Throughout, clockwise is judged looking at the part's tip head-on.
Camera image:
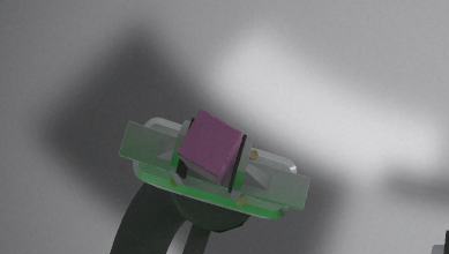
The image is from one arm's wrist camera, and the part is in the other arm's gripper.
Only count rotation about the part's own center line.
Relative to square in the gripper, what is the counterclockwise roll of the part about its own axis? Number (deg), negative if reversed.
-12
